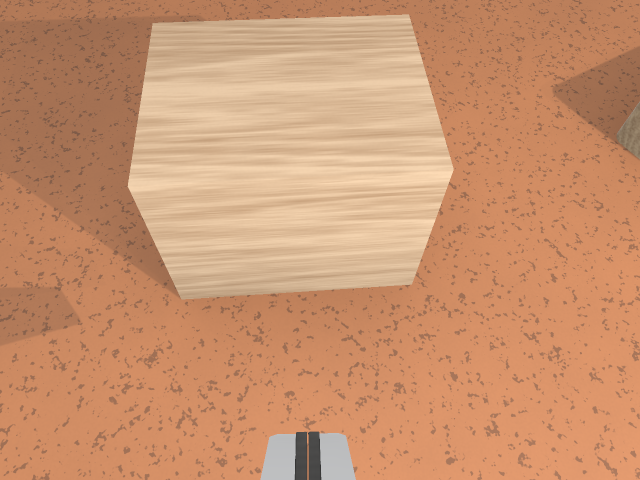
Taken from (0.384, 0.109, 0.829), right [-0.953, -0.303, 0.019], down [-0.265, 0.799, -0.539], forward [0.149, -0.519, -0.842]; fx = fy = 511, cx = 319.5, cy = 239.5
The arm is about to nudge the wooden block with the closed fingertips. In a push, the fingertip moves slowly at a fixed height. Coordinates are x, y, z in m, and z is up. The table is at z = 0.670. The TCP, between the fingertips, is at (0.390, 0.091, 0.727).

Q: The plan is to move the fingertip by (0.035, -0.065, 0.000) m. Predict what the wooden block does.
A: It slides, and turns clockwise by about 5° (seen from above).

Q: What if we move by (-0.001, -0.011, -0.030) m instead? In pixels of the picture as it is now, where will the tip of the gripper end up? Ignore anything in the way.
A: (324, 427)

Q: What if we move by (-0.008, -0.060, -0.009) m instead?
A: (409, 230)
